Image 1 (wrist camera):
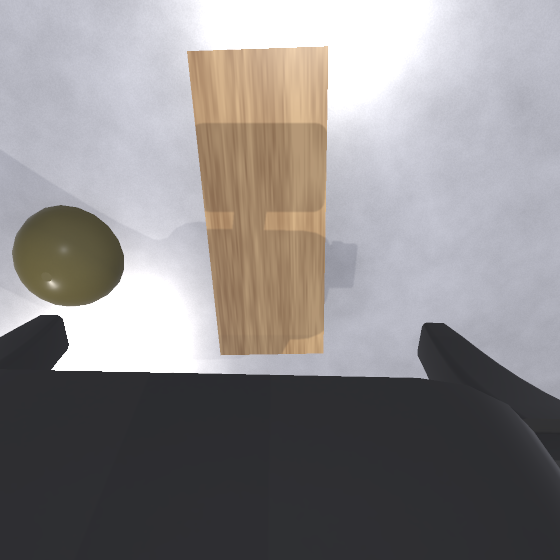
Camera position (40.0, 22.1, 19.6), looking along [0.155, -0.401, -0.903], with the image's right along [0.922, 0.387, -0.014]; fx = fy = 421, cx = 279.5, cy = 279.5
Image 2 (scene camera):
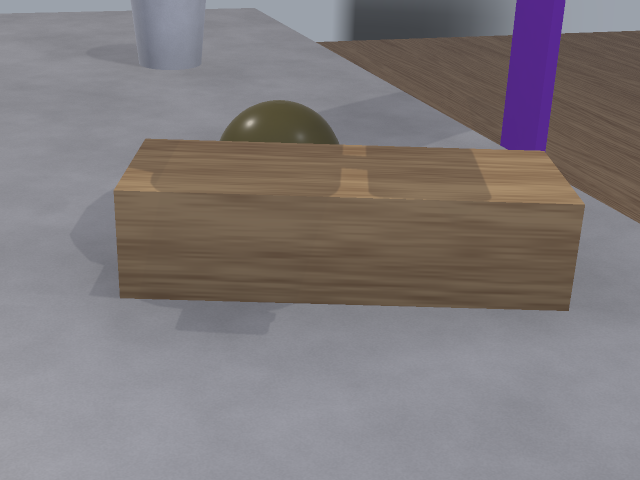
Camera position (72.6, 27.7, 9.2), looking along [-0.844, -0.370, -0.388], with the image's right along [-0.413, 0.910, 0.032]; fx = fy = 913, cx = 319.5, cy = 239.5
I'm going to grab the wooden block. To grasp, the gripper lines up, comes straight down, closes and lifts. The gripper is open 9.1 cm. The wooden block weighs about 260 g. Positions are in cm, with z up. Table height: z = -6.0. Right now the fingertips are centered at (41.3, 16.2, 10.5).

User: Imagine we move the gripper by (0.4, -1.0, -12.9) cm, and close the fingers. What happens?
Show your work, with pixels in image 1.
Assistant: Open fingertips: (181, 220) and (348, 223)
Their height above the table: 3.6 cm
Way in: clear.
The fingers overlap it by 0.6 cm from their tips.
Width at the pads: 6.3 cm
Once gripped, the pads press on it head-on.
Weight: about 260 g
Center of mass: (267, 214), 0.0 cm horizontally from the middle of where it's gripped
The pads can hold that.
Answer: It's held firmly, and lifts cleanly.
